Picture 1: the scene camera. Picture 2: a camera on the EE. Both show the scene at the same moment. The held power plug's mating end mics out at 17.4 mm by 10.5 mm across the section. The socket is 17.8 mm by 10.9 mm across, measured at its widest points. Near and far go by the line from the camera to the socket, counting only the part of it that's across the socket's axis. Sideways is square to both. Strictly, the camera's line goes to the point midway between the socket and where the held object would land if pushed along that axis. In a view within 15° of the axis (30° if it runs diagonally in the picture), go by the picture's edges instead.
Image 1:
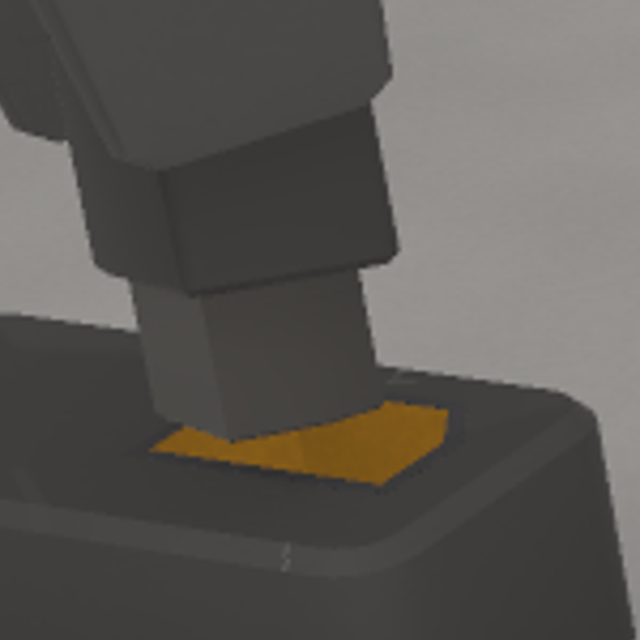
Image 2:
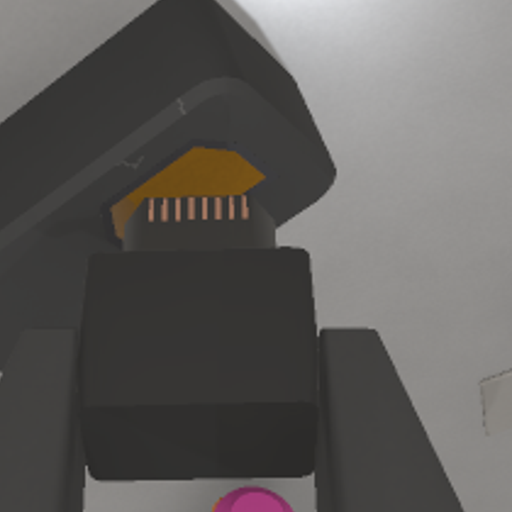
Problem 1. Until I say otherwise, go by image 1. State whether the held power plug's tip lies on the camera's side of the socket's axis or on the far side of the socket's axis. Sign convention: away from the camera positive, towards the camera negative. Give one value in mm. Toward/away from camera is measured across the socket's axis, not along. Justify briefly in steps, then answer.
Image 1: tip at (275, 414), socket at (316, 432)
Image 2: tip at (199, 227), socket at (180, 198)
Let g be the gap along the axis, d the offset away from image 1's camera, and s the offset to the right in image 1
s ≈ -2.2 mm
In image 1 it looks 1.6 mm out along the axis: 0.92 g + 0.39 d = 1.6
In image 2 it looks 1.1 mm across the axis (right is positive): -0.91 d + 0.41 s = 1.1
Solving: g = 2.7 mm, d = -2.2 mm
=> -2.2
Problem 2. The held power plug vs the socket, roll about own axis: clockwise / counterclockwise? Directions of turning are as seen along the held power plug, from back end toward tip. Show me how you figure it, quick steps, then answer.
Across its tip, its midline runs from (192, 430) to (357, 398)
Matched to the socket, that would run from (220, 432) to (329, 397)
So it's rolled about 35° clockwise
=> clockwise
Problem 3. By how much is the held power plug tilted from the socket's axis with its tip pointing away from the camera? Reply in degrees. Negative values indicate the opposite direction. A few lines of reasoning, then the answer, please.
If it were straight, the held power plug would be seen about 67° from end-on
It's seen about 82° from end-on
Its back end leans 82 - 67 = 15° away from the camera, so its tip points towards the camera
=> -15
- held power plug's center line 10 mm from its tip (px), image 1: (244, 259)
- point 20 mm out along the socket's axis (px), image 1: (256, 141)
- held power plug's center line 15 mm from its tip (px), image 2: (199, 326)
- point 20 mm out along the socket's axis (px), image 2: (225, 334)
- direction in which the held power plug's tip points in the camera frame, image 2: [0.00, -0.69, 0.73]
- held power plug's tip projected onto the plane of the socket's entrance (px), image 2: (194, 211)
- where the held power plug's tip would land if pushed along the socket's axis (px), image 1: (283, 452)
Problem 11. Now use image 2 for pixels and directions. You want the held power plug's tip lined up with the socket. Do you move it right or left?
left
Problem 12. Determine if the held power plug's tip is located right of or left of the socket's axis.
right
